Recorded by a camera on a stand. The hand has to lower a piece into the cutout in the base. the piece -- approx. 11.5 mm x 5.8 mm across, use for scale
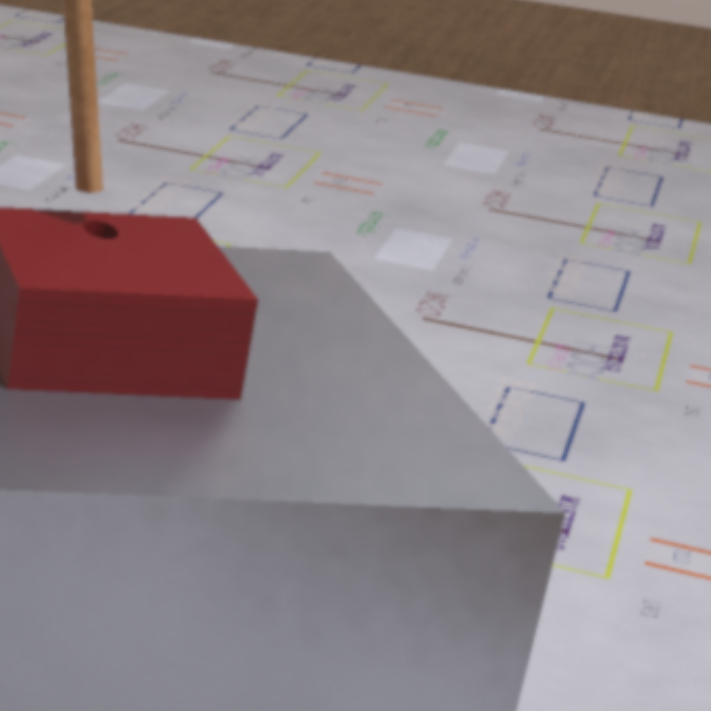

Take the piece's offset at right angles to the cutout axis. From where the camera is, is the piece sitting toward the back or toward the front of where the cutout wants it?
back

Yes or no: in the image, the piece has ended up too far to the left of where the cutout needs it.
Yes

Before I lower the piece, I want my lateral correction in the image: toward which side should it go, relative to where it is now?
The right.

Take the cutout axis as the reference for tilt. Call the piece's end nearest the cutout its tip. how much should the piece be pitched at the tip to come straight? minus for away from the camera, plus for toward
-5°

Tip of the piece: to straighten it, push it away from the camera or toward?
Away

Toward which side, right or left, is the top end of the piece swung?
left
